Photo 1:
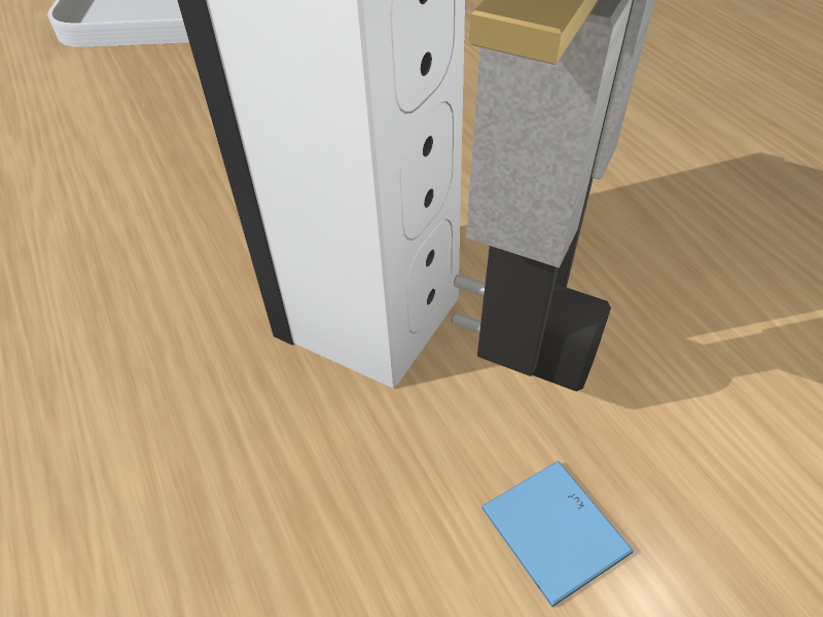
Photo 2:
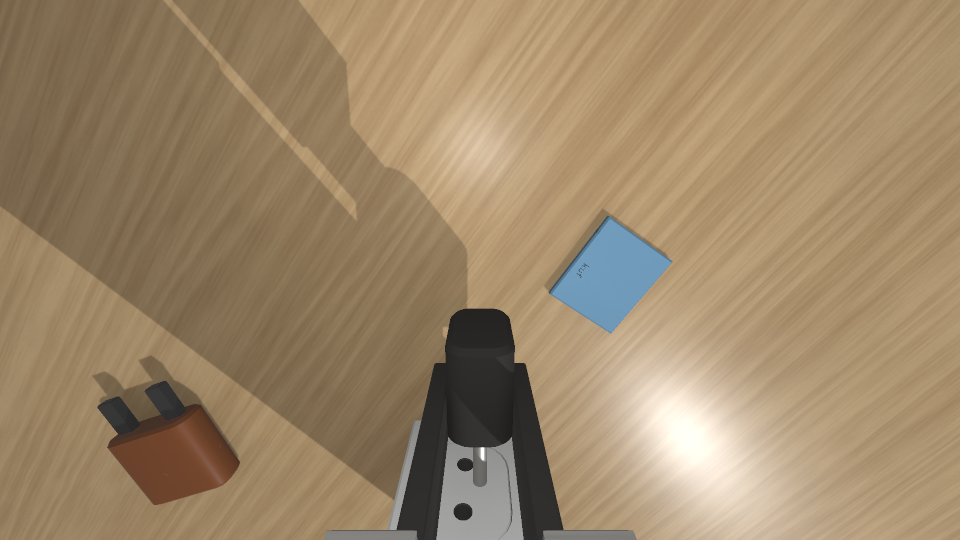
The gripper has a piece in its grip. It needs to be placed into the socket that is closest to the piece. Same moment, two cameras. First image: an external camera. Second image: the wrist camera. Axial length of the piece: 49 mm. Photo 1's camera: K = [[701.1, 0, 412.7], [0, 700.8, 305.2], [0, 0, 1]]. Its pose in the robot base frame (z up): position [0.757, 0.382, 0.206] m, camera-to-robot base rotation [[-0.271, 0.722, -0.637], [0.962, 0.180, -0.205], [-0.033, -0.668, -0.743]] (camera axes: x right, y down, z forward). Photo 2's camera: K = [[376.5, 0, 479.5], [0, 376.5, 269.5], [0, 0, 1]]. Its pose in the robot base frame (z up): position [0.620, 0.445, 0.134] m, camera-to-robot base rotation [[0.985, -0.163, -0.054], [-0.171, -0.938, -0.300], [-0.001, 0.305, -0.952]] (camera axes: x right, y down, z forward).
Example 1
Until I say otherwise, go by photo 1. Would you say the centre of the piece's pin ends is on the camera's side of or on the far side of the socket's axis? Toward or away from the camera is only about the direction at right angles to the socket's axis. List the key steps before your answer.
Photo 1: tip at (454, 299), socket at (430, 278)
Photo 2: tip at (480, 459), socket at (464, 486)
Let g be the gap along the axis, d the offset away from photo 1's camera, and s the offset downward in photo 1
s ≈ 3.8 mm
In photo 1 it looks 9.9 mm out along the axis: 0.94 g + 0.34 d = 9.9
In photo 2 it looks 4.6 mm across the axis (right is positive): -0.66 d + 0.75 s = 4.6
Solving: g = 11.5 mm, d = -2.7 mm
So: Camera's side

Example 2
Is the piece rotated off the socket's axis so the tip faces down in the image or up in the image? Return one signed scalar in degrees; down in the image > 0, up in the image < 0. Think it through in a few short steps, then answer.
Tip at (454, 299)
30 mm back along its center line: (539, 329)
If it were straight, that would be at (537, 331)
The difference has a component of 3.1 px up in the image
At about 3.11 px/mm, that's 3.1 / 3.11 = 1.0 mm
Its tail end leans asin(1.0 / 30) = 2° that way, so its tip points down in the image
So: +2

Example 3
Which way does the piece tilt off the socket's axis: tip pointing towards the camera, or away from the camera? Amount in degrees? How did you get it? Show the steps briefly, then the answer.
Tip at (454, 299)
30 mm back along its center line: (539, 329)
If it were straight, that would be at (537, 331)
The difference has a component of 1.3 px away from the camera
At about 0.58 px/mm, that's 1.3 / 0.58 = 2.2 mm
Its tail end leans asin(2.2 / 30) = 4° that way, so its tip points towards the camera
So: 4° towards

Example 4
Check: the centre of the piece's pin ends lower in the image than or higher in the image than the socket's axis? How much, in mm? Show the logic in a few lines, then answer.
Tip at (454, 299), socket at (430, 278)
Gap along the axis ≈ 11.6 mm
Pushed straight in, it lands at (424, 287)
Its miss has a component of 11.1 px down in the image
Scale that way ≈ 2.92 px/mm
Offset = 11.1 / 2.92 = 3.8 mm
So: 3.8 mm lower
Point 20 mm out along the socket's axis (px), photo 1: (483, 298)
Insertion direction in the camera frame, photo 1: [-0.87, -0.35, 0.35]
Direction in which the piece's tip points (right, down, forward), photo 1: [-0.90, -0.33, 0.28]
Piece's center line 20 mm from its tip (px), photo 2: (480, 408)
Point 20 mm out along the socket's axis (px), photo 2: (467, 439)
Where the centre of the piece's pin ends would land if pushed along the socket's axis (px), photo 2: (477, 486)
